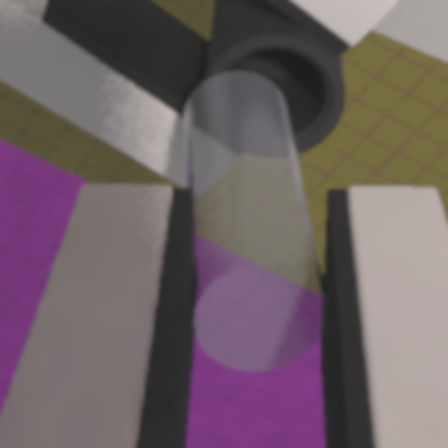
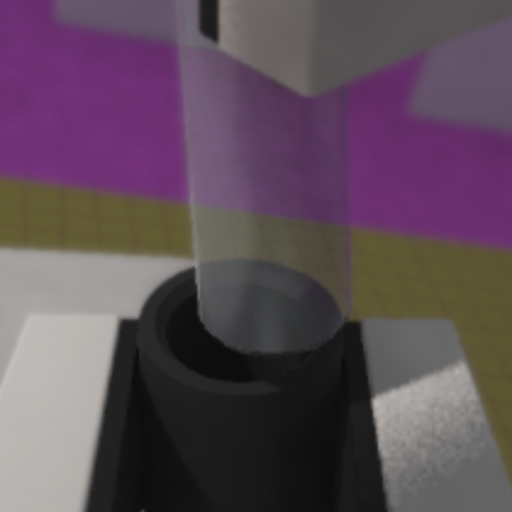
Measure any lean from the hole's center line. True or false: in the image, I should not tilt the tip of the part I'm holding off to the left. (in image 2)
False
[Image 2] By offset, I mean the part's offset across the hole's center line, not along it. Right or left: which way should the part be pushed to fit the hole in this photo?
It should be pushed to the left.
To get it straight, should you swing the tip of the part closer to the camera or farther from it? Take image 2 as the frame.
farther
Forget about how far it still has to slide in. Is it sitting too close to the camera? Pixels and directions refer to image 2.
Yes
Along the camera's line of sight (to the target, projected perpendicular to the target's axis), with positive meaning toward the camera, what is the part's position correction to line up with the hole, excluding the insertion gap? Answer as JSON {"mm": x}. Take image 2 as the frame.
{"mm": -4.3}
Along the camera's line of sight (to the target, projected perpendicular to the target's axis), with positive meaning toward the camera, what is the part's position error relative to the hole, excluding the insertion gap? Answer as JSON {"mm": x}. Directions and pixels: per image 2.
{"mm": 4.3}
